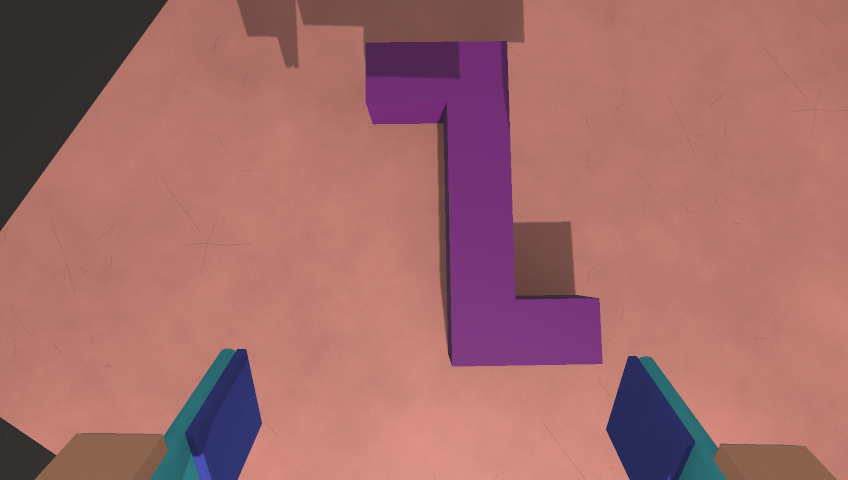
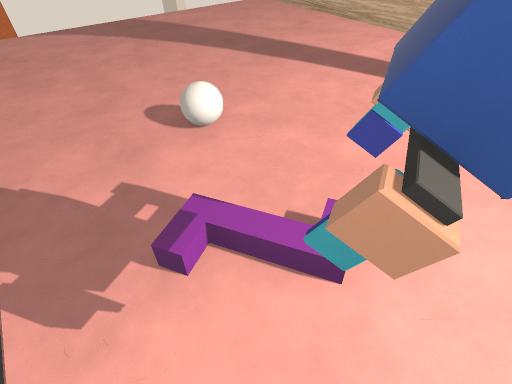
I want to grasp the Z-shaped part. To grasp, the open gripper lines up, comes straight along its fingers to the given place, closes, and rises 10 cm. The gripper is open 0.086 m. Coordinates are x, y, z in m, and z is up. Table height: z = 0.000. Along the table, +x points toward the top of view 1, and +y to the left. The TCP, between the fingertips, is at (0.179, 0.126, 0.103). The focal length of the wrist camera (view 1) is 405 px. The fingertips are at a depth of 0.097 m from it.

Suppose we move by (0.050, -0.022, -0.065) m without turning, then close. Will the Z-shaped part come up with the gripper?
No.

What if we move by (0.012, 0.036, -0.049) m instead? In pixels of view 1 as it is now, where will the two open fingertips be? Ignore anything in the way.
(212, 314) and (450, 319)

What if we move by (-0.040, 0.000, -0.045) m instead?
(305, 471) and (556, 475)
